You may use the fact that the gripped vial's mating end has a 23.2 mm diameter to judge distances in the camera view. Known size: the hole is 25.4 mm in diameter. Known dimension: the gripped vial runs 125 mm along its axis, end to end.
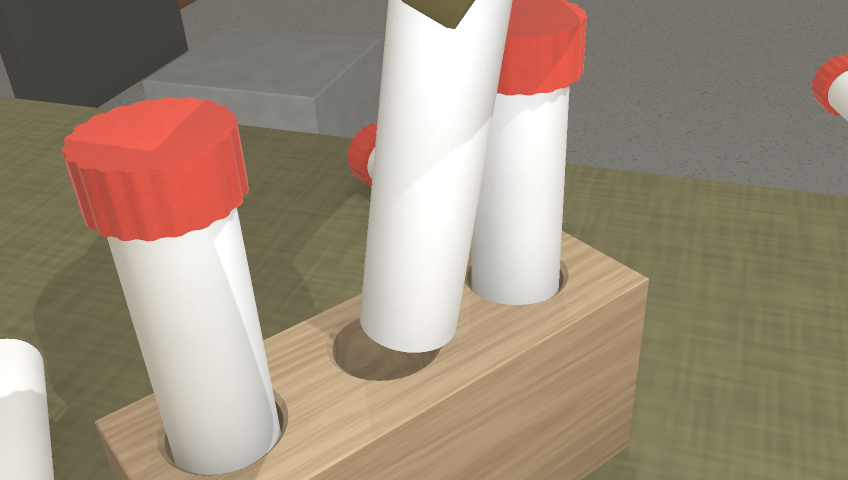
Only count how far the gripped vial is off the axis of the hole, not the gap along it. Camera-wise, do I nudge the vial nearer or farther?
nearer
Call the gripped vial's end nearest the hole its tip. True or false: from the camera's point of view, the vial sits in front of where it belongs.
False
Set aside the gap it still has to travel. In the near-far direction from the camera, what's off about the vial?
It's too far from the camera.
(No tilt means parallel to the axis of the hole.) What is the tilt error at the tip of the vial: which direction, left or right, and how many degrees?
Left, 9°
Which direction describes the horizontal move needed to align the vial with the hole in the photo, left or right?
Left
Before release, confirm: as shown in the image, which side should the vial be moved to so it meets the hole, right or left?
Left
